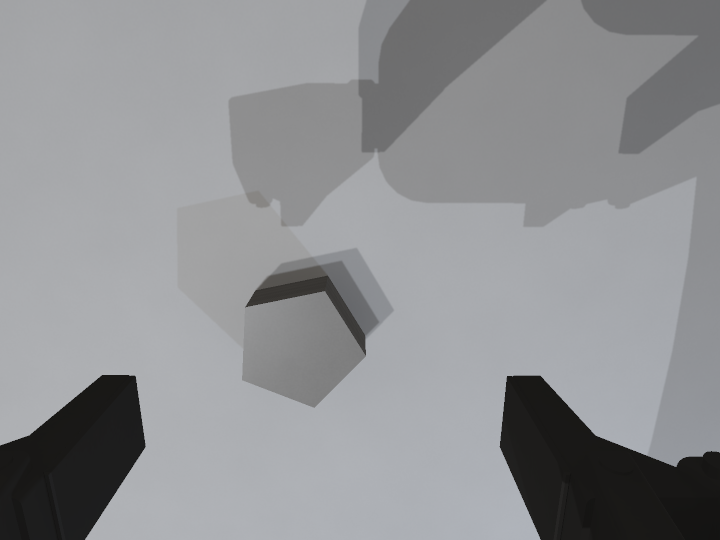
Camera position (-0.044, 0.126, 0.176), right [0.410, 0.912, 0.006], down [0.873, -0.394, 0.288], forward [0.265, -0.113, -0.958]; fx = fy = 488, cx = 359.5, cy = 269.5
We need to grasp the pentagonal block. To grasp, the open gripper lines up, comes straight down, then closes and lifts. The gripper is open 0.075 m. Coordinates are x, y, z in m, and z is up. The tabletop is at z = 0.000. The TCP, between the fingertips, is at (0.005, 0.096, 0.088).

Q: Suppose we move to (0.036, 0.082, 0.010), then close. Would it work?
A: Yes.

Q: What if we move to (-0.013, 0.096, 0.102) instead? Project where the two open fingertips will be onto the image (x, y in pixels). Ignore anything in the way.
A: (48, 378) and (493, 379)

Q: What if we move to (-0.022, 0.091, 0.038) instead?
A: (153, 247) and (410, 248)

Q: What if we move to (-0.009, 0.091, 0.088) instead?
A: (86, 364) and (460, 364)

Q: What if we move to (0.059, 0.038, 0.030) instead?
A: (150, 497) and (356, 497)

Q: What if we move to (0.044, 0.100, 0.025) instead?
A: (286, 395) and (499, 395)

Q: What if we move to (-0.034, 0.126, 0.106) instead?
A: (127, 192) and (650, 194)

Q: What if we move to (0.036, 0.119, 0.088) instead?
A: (310, 487) and (652, 486)
